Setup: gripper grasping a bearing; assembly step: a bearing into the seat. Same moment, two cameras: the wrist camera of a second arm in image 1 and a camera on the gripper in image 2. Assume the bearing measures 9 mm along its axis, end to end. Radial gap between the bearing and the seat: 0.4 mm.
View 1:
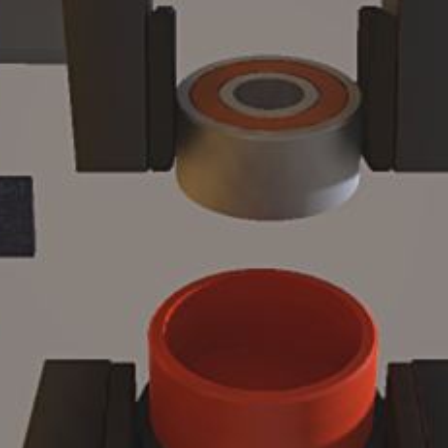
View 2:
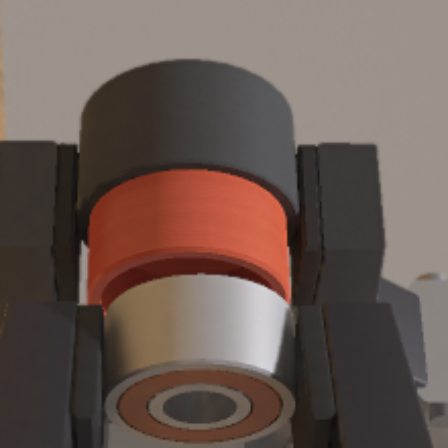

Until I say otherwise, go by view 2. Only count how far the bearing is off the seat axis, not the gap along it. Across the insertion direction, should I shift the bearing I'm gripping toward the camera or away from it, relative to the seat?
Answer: I should shift it away from the camera.
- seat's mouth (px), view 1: (262, 329)
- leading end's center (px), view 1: (267, 173)
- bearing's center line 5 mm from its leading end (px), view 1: (268, 129)
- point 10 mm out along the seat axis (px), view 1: (264, 240)
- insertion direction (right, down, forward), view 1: [0.00, 0.86, 0.50]
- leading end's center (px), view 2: (198, 322)
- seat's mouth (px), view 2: (188, 303)
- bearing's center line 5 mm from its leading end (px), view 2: (199, 369)
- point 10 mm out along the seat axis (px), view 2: (189, 388)
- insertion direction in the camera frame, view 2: [-0.01, -0.80, 0.60]
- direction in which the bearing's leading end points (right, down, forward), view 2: [0.00, -0.80, 0.60]
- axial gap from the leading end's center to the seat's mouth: 10 mm
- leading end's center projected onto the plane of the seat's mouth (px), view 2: (197, 238)
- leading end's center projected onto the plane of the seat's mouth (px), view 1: (265, 254)
